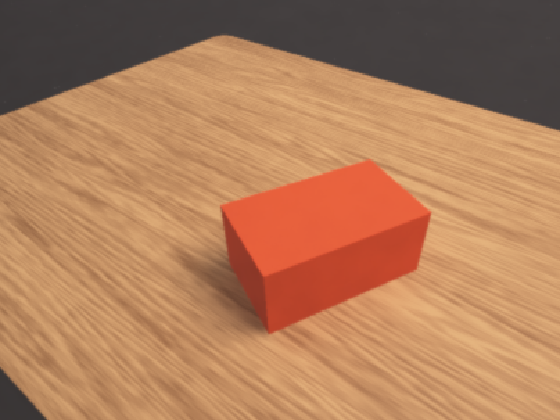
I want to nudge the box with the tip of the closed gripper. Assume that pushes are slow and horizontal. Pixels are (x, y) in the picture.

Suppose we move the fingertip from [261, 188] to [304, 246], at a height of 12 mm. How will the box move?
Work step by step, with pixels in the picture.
In the picture, it goes mostly down.
The center of mass is at [323, 239]. Projected to the push's height, it's at [323, 246].
The push's line passes left of the center of mass.
Pushing down, left of the center of mass, turns it counterclockwise.
Answer: It slides, and turns counterclockwise by about 15° (seen from above).
